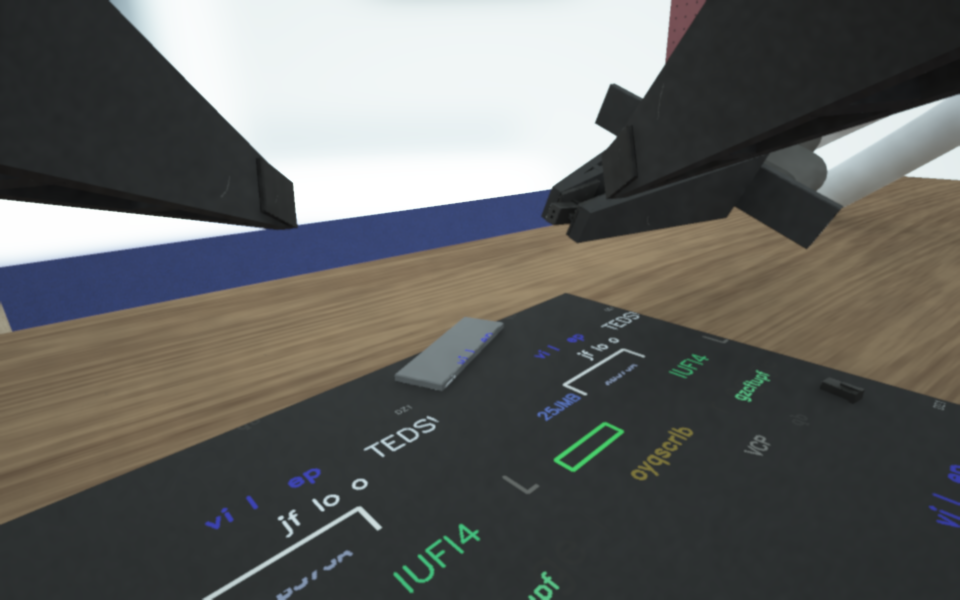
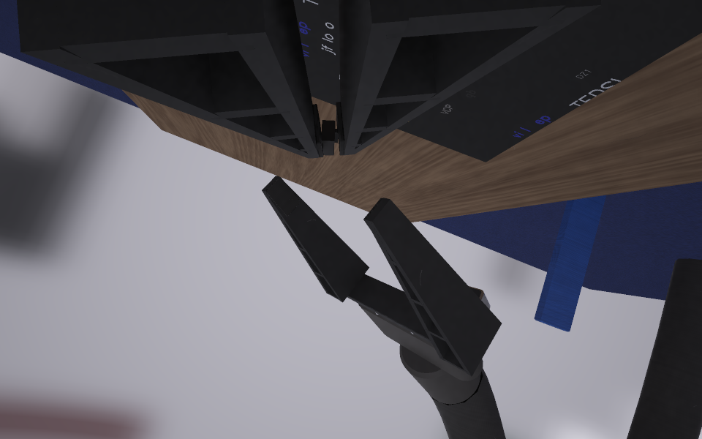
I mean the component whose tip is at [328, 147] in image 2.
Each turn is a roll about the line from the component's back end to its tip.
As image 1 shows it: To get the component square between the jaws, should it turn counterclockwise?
No
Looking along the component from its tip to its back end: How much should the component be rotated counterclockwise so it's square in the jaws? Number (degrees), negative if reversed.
-7
